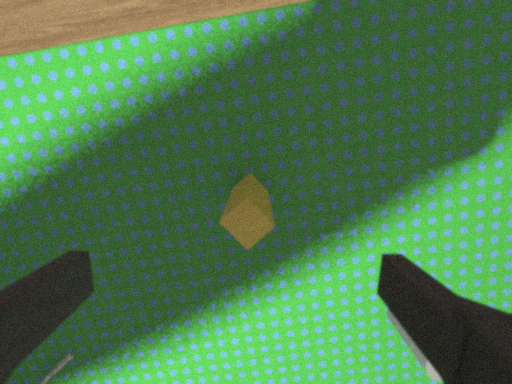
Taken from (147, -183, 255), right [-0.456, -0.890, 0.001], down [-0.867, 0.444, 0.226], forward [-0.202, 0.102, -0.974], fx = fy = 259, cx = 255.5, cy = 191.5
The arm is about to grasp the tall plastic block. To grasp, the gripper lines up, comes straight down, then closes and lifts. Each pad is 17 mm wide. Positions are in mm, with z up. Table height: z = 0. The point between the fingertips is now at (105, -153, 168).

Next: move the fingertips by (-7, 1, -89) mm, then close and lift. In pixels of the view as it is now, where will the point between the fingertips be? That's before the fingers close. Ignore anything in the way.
(248, 214)

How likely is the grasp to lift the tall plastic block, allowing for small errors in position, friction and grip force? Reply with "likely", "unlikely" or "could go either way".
likely
